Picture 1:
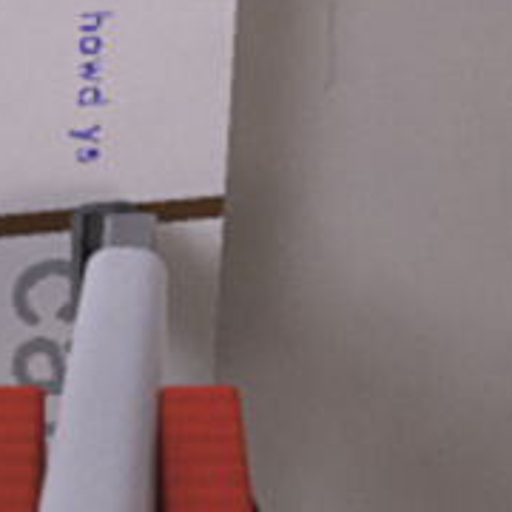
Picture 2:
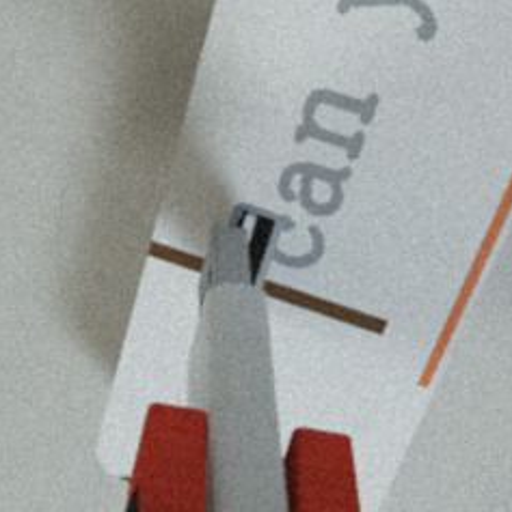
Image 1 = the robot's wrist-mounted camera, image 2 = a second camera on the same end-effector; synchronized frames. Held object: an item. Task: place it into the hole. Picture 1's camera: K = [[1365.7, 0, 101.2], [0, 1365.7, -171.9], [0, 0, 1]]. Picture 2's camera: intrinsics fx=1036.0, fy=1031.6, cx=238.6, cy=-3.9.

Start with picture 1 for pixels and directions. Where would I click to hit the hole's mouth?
(103, 260)
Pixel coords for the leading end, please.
(135, 264)
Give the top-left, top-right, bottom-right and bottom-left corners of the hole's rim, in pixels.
(82, 212), (127, 208), (123, 307), (79, 311)
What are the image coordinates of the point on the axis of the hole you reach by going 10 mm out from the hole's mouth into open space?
(122, 320)
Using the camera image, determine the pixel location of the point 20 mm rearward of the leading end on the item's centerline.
(120, 379)
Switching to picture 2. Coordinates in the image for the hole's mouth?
(248, 248)
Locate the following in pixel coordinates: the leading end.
(221, 256)
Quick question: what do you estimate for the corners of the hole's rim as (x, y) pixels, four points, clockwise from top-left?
(242, 208), (276, 220), (253, 287), (220, 276)
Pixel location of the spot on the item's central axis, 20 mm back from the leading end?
(228, 384)
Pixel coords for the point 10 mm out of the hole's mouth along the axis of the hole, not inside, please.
(232, 297)
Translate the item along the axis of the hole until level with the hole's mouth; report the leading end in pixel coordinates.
(225, 246)
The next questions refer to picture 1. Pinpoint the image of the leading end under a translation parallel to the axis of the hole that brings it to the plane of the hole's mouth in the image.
(131, 251)
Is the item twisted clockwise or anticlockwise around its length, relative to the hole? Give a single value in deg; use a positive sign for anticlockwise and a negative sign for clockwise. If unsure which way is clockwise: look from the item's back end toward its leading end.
2
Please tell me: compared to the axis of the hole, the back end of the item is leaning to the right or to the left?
Left
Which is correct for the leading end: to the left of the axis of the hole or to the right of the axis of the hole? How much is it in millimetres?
Right, 3 mm
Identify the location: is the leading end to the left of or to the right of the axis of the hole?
Right
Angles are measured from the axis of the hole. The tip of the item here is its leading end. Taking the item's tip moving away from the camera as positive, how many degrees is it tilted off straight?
10°
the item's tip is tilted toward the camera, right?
no
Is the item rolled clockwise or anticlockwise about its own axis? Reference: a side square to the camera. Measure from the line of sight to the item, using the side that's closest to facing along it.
Anticlockwise
